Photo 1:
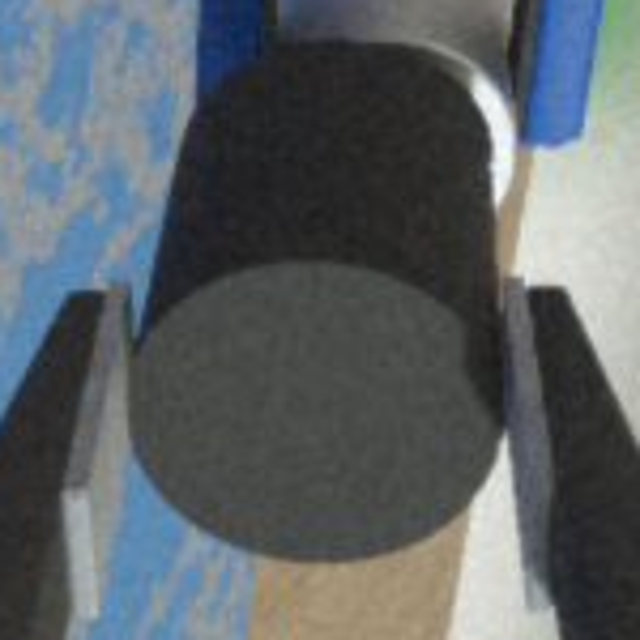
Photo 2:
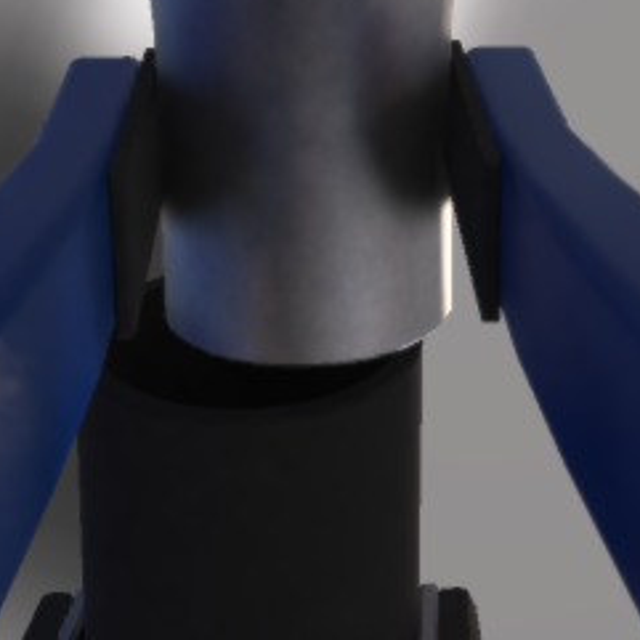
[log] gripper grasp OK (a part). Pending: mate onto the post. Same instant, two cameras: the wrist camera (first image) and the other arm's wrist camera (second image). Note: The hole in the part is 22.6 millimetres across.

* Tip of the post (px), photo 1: (390, 153)
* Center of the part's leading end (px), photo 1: (334, 177)
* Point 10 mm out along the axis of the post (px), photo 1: (390, 213)
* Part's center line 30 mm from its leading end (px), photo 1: (315, 405)
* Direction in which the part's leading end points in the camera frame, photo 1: [0.04, -0.49, 0.87]
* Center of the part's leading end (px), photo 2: (250, 332)
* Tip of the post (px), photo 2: (309, 307)
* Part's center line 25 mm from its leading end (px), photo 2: (253, 623)
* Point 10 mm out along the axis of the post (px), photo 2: (311, 432)
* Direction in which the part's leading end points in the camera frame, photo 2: [0.02, -0.97, -0.22]
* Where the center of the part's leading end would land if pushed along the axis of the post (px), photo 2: (250, 302)
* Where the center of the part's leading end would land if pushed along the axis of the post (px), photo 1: (335, 164)
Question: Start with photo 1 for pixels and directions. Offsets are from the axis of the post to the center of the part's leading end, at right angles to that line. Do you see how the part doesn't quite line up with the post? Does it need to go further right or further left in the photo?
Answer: It needs to go further right.
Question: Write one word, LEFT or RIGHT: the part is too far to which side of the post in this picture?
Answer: LEFT
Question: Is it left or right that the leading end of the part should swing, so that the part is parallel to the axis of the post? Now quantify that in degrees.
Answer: Left, 1°
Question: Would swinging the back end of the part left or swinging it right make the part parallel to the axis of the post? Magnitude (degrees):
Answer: Right, 1°
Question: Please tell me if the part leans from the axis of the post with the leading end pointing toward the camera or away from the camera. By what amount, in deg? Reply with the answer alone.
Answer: Toward, 3°
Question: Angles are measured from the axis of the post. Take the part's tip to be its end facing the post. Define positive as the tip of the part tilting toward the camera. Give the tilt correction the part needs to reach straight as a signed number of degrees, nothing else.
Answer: -3
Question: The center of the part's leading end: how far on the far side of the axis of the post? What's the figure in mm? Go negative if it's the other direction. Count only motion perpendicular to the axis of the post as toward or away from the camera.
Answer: 1.1
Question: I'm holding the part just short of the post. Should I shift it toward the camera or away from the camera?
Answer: I should shift it toward the camera.
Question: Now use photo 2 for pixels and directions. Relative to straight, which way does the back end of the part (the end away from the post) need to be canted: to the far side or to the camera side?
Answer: Camera side
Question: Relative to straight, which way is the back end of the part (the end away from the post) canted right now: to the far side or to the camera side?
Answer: Far side
